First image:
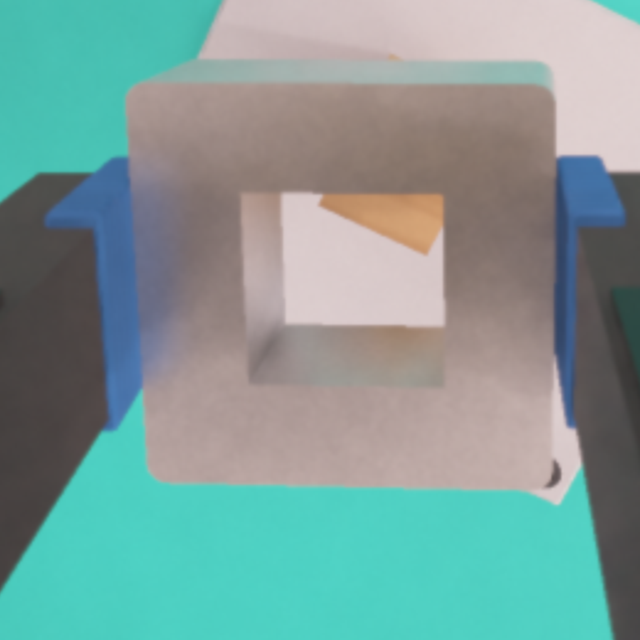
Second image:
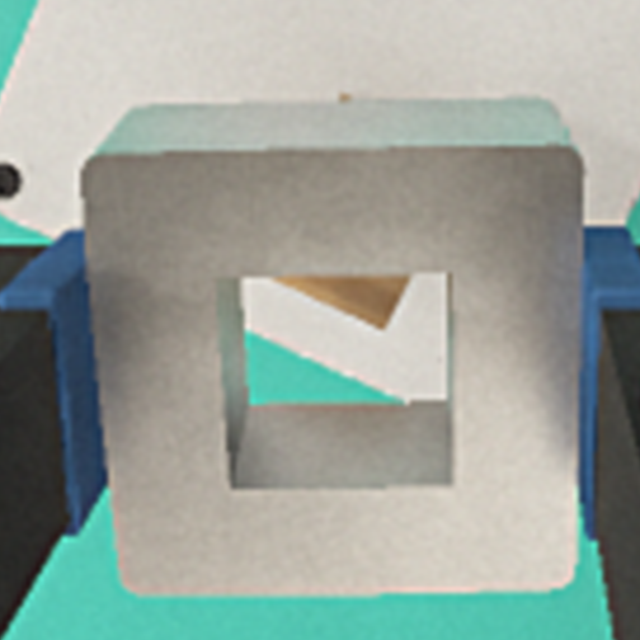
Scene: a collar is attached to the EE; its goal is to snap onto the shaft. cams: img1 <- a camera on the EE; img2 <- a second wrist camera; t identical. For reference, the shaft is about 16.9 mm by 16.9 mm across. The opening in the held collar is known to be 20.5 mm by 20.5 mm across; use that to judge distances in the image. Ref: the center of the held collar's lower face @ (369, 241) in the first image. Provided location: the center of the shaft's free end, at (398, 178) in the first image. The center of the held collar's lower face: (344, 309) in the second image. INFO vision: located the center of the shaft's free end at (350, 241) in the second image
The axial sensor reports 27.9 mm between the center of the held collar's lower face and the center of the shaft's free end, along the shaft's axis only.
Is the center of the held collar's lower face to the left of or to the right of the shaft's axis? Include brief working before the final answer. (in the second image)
Leading end at (344, 309), shaft at (350, 241)
Gap along the axis ≈ 27.9 mm
Pushed straight on, it lands at (362, 237)
Its miss has a component of 11.1 px right
Scale that way ≈ 8.39 px/mm
Offset = 11.1 / 8.39 = 1.3 mm
Answer: right
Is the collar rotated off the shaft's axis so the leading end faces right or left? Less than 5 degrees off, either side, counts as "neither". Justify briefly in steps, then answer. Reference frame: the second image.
Leading end at (344, 309)
10 mm back along its center line: (341, 345)
If it were straight, that would be at (336, 341)
The difference has a component of 5.5 px right
At about 10.58 px/mm, that's 5.5 / 10.58 = 0.5 mm
Its rear end leans asin(0.5 / 10) = 3° that way, so its leading end points left
Answer: neither
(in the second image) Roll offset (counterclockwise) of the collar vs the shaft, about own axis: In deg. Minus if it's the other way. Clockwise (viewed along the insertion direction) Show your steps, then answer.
Across its leading end, its midline runs from (134, 312) to (557, 304)
Matched to the shaft, that would run from (149, 222) to (534, 391)
So it's rolled about 26° counterclockwise
Answer: 26
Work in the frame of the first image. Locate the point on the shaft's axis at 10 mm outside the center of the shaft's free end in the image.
(393, 197)
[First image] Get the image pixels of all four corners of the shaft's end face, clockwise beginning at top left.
(368, 98), (479, 151), (427, 256), (317, 205)
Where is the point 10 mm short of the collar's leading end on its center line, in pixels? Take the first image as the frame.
(357, 265)
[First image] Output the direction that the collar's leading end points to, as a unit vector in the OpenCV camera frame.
[0.05, -0.21, 0.98]
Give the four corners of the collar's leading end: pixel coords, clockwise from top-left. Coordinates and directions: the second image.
(119, 104), (560, 96), (553, 494), (152, 500)
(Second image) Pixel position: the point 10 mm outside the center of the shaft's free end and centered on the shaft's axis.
(343, 264)
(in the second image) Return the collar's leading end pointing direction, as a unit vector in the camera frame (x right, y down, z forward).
[-0.06, -0.30, 0.95]
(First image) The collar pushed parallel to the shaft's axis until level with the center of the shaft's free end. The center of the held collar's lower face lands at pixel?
(387, 182)
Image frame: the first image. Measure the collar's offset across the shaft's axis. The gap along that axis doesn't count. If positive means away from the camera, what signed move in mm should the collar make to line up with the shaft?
-0.9 mm
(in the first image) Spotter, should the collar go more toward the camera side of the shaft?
Yes
